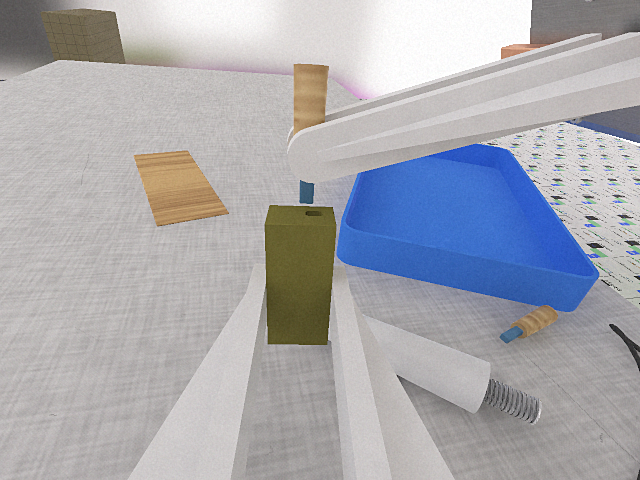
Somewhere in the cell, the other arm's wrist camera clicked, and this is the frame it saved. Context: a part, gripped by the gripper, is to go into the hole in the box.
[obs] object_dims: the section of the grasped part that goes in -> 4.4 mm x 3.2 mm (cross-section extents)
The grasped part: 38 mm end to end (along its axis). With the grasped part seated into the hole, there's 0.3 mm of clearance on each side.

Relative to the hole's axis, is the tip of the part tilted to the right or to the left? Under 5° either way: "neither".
neither
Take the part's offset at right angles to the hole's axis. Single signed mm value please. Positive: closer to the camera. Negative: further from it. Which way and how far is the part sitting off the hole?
-4.9
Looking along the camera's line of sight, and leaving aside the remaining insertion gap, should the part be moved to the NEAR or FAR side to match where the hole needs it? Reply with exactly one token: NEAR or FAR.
NEAR
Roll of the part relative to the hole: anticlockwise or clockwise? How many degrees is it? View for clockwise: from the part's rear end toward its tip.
Can't tell exactly from this view: probably between 24° clockwise and 9° anticlockwise. A closer look or another angle would help.
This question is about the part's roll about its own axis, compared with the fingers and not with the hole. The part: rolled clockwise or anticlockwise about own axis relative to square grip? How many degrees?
Hard to tell from this view: somewhere between 21° clockwise and 12° anticlockwise. A closer look or another angle would help.
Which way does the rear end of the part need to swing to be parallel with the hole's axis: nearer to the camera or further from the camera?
Nearer
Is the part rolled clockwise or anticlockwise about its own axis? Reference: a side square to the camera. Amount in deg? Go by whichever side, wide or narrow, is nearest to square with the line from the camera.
Unclear from this view: probably between 7° clockwise and 26° anticlockwise. I'd look again from closer, or from another side.
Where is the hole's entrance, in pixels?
(313, 213)
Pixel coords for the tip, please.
(306, 202)
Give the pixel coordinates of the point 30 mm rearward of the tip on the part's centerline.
(310, 97)
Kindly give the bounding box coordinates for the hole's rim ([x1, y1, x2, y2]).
[305, 210, 322, 216]
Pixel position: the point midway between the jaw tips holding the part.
(289, 155)
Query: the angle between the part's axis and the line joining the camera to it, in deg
73°
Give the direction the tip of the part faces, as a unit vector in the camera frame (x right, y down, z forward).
[-0.05, 0.92, 0.40]
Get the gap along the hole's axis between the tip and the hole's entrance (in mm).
1.6 mm
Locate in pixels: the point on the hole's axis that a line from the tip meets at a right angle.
(314, 208)
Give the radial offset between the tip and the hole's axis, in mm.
5.5 mm
